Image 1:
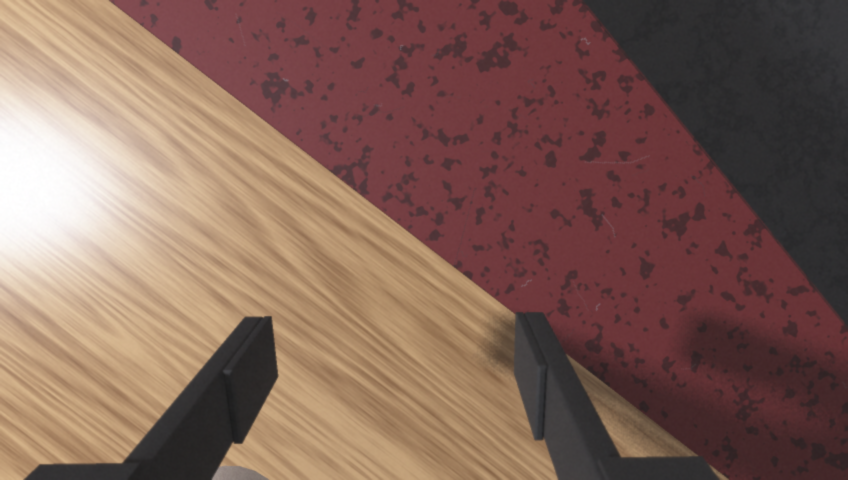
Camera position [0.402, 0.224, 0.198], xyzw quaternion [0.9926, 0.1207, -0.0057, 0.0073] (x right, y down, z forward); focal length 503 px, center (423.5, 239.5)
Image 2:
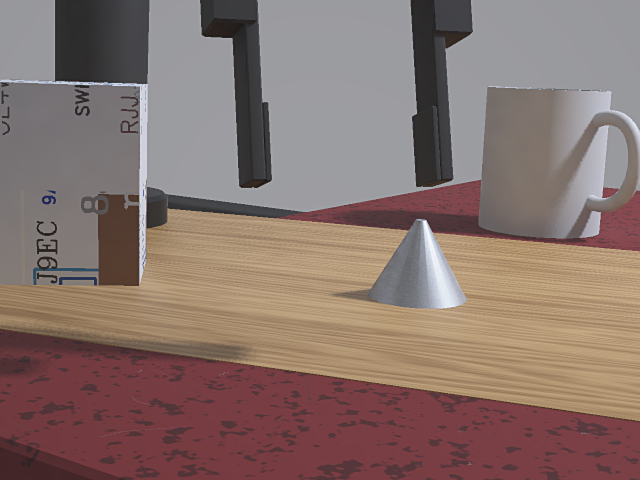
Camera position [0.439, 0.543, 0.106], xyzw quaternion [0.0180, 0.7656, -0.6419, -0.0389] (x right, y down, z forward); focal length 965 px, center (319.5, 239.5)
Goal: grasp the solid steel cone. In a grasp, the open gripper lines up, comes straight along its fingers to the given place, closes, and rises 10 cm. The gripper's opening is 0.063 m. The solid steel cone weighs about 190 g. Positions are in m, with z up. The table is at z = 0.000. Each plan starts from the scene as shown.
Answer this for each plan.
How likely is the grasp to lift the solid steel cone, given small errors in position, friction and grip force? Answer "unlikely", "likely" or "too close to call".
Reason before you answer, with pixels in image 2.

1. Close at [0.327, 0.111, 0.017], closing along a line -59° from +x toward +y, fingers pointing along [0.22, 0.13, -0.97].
Open fingertips: [434, 259] and [531, 284]
Their height above the table: 0.017 m
Way in: a finger hits the solid steel cone at [426, 237].
Answer: unlikely

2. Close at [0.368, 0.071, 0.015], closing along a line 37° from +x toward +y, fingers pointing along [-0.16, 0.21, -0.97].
Open fingertips: [333, 263] and [422, 250]
Their height above the table: 0.015 m
Way in: clear.
Between the pads: nothing. They close 0.005 m to the side of it.
Answer: unlikely
